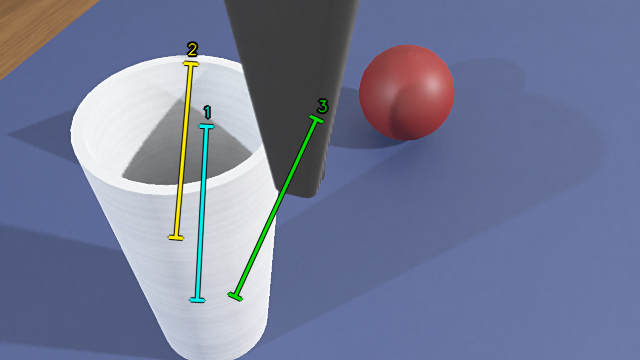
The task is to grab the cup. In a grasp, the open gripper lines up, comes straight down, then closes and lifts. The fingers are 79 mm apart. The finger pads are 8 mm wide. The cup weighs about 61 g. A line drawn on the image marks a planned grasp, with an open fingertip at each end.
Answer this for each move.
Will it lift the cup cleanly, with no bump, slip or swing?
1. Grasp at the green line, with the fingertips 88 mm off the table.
No
